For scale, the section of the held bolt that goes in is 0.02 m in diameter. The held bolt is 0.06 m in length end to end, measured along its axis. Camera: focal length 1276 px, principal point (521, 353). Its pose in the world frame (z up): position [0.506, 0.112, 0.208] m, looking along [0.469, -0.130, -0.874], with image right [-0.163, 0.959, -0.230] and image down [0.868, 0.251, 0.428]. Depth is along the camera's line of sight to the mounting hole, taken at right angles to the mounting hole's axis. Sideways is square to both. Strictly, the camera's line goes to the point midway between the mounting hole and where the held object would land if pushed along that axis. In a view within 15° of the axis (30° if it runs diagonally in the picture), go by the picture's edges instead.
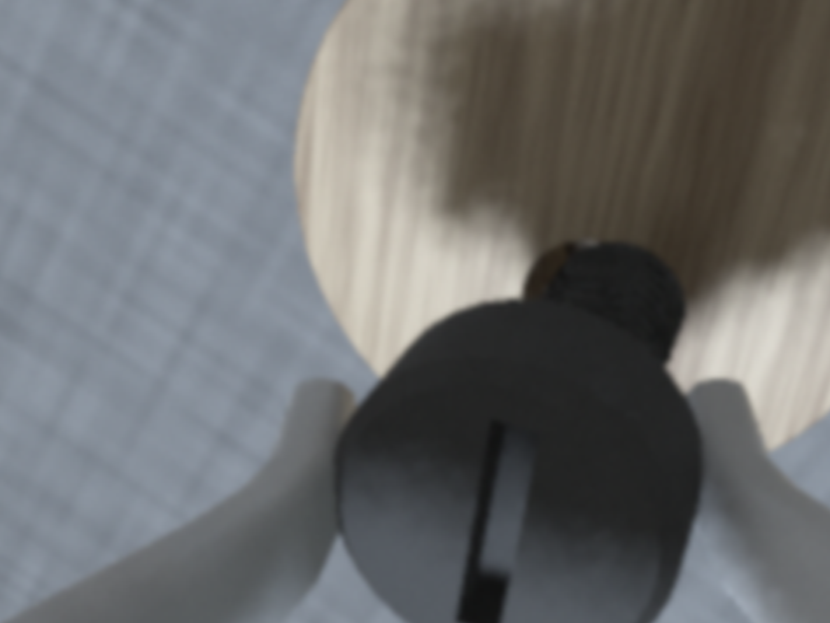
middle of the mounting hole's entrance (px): (588, 306)
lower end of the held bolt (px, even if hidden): (618, 302)
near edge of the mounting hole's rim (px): (614, 246)
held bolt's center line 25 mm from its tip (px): (576, 381)
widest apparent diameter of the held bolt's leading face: 127 px
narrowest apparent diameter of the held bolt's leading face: 113 px
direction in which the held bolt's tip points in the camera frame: [0.28, -0.43, 0.86]
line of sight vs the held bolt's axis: 26.4°
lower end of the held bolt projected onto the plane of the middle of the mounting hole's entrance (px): (624, 287)
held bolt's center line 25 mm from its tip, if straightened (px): (585, 381)
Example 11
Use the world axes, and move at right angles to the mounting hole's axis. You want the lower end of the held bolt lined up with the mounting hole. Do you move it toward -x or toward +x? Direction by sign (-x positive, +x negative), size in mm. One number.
-4.3
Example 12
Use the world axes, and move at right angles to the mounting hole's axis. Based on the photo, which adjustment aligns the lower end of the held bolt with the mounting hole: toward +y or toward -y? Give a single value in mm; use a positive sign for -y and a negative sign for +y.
4.6
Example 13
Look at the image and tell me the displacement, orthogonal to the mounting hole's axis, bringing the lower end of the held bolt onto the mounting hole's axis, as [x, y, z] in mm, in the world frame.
[4.3, -4.6, 0.0]
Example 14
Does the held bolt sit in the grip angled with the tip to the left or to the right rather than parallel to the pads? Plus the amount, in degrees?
16.1° right
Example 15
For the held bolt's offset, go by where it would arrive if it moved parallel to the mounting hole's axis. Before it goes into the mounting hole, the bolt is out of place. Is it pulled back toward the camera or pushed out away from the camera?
Pulled back
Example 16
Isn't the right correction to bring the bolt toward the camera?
No
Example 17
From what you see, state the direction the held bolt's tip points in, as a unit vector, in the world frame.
[-0.01, 0.05, -1.00]
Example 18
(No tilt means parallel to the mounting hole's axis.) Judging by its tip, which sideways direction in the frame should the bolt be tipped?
Left
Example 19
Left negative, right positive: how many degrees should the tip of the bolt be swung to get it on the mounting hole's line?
-2.5°
